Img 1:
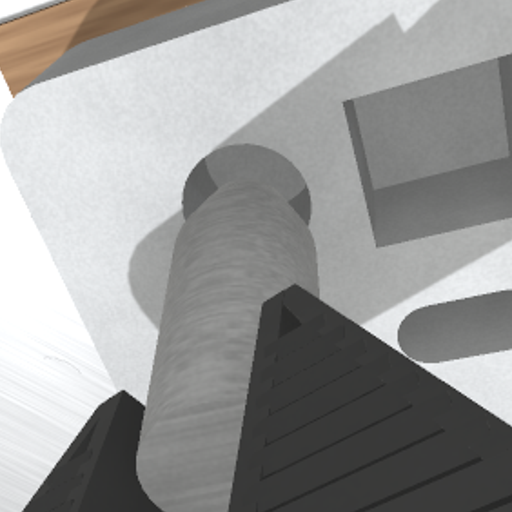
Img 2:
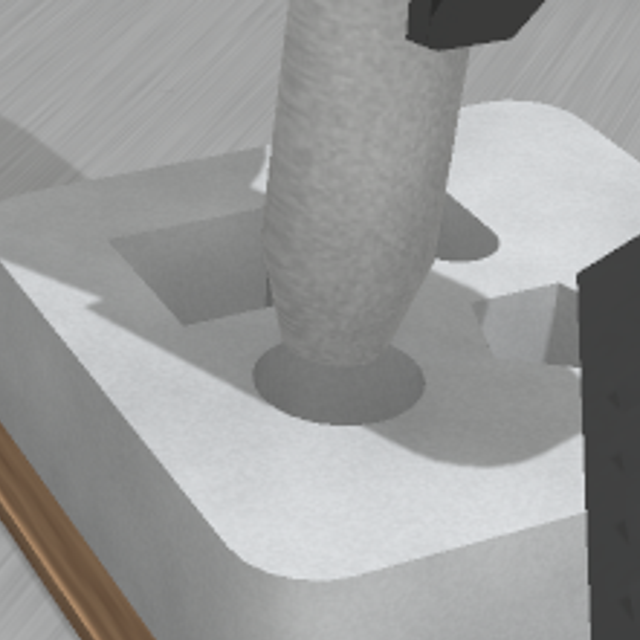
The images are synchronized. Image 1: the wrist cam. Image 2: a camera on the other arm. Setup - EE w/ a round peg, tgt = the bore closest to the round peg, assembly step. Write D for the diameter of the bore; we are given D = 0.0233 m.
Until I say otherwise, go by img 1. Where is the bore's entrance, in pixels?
(246, 207)
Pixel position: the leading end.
(246, 215)
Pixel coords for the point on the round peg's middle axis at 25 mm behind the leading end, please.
(242, 300)
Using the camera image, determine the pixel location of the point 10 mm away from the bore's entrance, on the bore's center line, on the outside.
(239, 232)
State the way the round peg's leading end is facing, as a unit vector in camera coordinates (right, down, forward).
[0.05, -0.66, 0.75]
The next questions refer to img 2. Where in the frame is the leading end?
(333, 342)
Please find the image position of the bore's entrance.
(338, 378)
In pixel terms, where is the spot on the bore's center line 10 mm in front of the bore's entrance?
(343, 313)
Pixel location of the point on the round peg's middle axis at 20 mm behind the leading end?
(354, 200)
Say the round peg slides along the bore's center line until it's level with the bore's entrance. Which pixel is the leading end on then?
(331, 375)
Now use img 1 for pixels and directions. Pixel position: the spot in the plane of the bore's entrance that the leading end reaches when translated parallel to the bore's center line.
(250, 203)
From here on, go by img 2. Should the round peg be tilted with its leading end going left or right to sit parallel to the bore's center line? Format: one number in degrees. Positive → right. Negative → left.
3.9
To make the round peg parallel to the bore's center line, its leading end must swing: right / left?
Right
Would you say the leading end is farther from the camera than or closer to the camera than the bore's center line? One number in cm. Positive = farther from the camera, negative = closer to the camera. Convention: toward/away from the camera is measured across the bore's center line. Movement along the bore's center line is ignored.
0.05
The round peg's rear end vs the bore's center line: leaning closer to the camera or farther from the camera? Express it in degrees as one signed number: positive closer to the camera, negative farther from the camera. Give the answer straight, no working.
-5.7
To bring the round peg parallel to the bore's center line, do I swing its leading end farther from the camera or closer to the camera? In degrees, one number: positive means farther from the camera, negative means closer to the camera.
5.7
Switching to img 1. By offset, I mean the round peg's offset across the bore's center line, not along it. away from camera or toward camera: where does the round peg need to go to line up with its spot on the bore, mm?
away from camera, 1.0 mm
